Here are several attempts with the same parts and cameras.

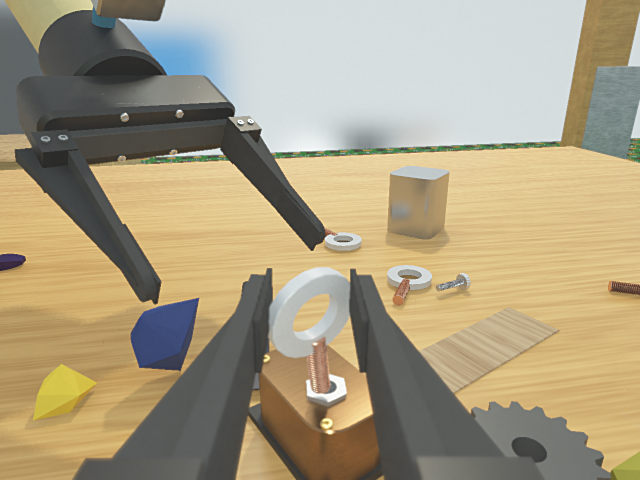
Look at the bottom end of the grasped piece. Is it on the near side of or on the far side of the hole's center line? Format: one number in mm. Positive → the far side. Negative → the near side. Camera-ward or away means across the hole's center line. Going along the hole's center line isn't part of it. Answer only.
-5
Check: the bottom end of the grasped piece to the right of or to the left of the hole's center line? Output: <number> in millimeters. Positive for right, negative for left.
-2
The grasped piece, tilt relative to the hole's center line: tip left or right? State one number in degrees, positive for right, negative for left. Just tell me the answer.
4

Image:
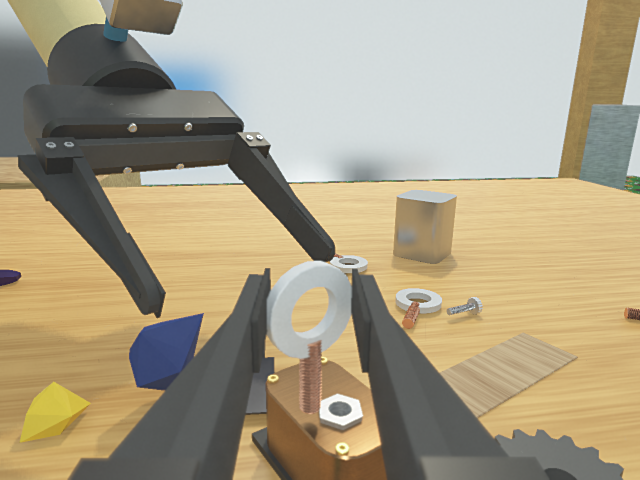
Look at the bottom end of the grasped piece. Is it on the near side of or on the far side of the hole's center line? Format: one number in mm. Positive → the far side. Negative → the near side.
-4
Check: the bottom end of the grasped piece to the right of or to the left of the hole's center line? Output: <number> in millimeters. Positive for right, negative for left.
-11
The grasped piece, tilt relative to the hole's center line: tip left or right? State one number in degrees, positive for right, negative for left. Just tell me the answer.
0

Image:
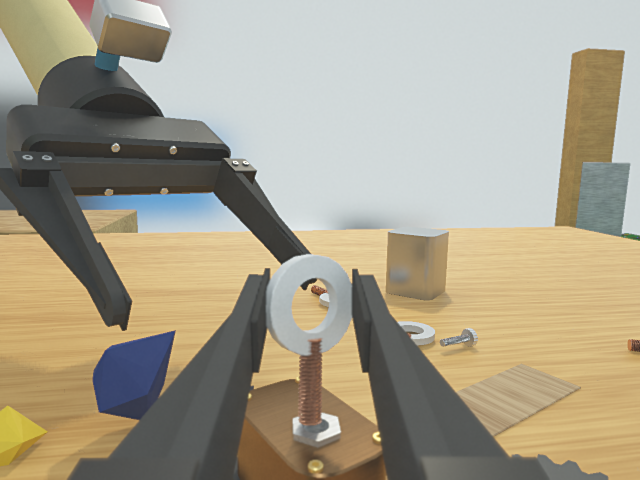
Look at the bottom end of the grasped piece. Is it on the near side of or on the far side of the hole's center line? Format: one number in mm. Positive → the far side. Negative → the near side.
0
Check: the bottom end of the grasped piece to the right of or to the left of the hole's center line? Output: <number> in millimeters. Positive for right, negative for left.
-2
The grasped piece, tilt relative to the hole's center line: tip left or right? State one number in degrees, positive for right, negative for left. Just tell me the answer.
0

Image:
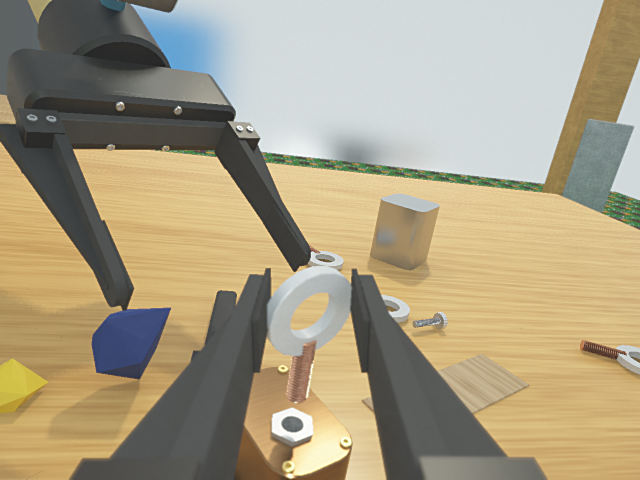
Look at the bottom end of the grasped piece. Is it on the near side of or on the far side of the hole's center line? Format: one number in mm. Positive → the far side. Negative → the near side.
1

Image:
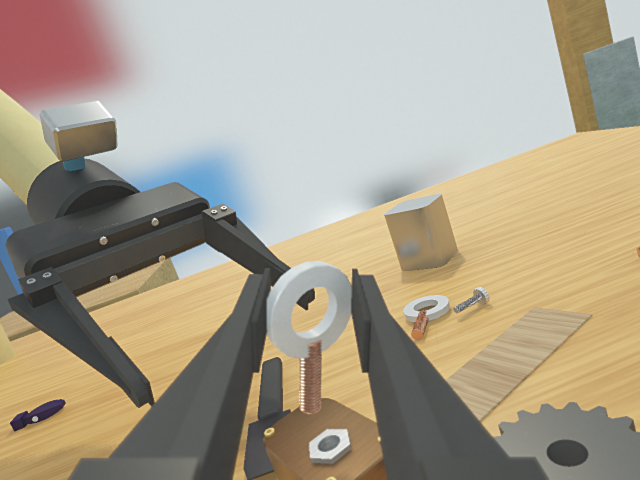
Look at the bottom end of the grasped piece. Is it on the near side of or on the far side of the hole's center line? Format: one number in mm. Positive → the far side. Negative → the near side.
-2
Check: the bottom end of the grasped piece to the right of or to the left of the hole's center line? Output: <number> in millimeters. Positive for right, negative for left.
-2
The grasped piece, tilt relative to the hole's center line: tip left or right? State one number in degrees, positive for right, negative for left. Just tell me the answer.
-18

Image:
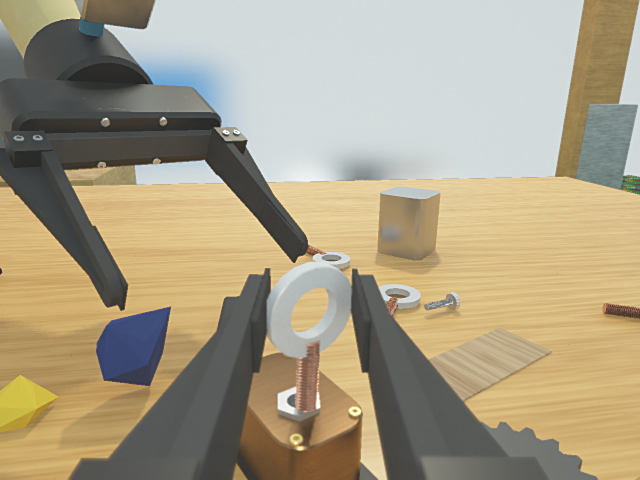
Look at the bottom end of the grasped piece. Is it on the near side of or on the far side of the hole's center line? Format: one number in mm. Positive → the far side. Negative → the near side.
-4
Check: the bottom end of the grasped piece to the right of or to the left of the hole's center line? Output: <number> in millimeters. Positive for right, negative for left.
3
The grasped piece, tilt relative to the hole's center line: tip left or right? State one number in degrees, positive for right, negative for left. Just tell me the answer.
-2

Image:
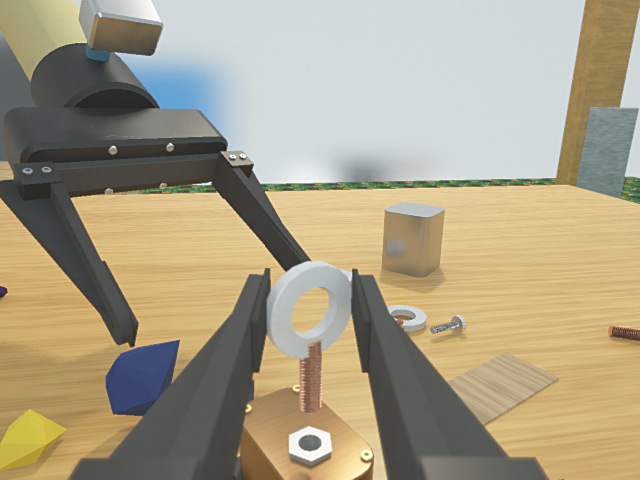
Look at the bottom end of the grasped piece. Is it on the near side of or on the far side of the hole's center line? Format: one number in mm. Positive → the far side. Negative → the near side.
0
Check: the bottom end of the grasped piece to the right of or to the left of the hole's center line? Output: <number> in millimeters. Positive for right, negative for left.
0
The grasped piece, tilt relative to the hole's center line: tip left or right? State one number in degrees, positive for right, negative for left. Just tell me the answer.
0

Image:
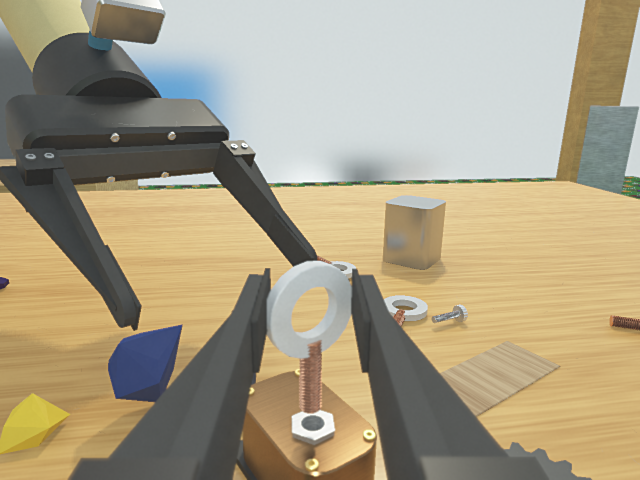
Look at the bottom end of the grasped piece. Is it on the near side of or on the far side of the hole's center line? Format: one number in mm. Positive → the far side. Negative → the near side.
-3
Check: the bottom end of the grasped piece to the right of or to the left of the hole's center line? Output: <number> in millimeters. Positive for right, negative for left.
-1
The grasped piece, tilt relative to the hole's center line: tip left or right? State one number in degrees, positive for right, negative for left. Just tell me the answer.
0
